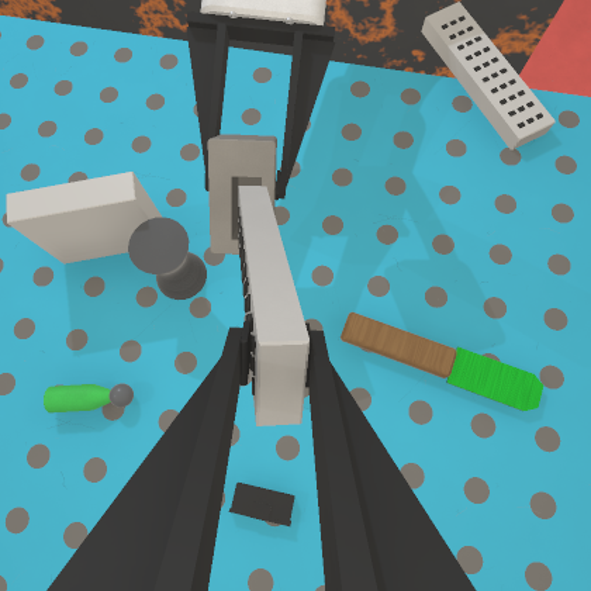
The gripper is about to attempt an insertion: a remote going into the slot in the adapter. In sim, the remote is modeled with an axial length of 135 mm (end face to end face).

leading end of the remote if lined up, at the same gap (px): (244,213)
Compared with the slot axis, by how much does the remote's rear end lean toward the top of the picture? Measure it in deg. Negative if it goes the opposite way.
-10
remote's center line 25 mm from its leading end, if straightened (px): (248,226)
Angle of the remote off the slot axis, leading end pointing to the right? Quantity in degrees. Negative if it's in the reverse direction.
-7
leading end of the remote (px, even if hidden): (252,215)
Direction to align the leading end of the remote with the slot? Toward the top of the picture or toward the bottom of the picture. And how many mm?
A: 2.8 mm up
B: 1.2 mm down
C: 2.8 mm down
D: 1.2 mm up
D
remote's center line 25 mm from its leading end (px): (255,234)
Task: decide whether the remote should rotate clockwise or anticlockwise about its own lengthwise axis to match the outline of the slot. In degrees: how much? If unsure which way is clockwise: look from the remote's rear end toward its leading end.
0°
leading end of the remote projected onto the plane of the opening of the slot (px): (253,211)
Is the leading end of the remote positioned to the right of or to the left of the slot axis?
right
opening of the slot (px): (246,209)
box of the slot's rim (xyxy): [231, 176, 261, 240]
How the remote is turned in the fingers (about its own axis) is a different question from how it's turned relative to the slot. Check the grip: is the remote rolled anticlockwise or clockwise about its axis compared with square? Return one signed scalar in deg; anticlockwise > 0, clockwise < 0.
-1
